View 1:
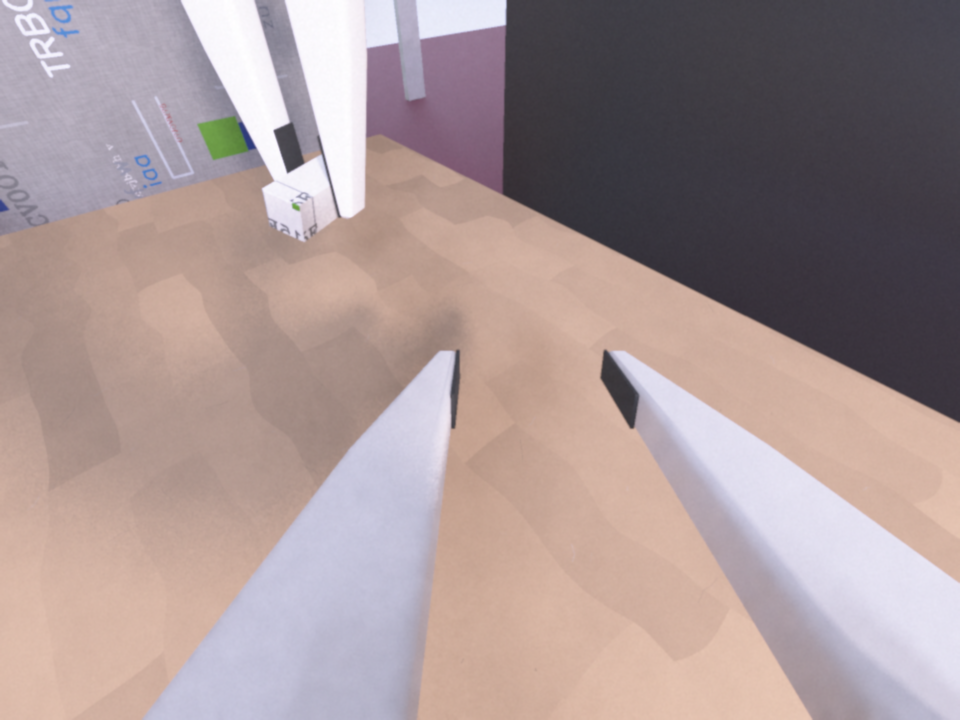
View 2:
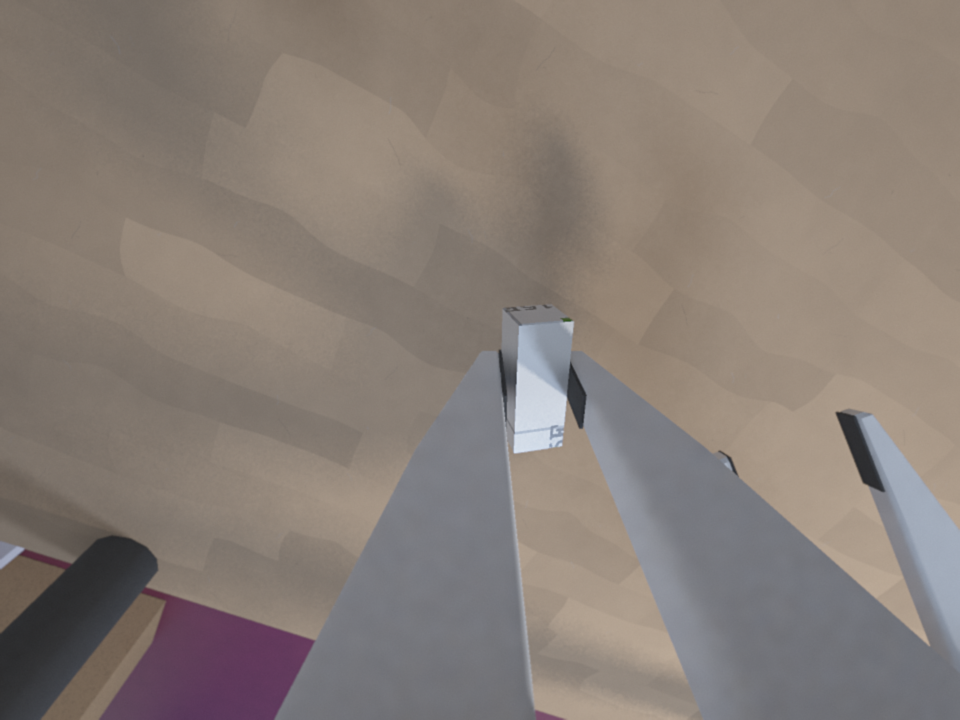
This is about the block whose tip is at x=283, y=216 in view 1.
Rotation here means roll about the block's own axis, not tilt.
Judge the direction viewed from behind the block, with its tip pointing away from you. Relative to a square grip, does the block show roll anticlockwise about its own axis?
yes
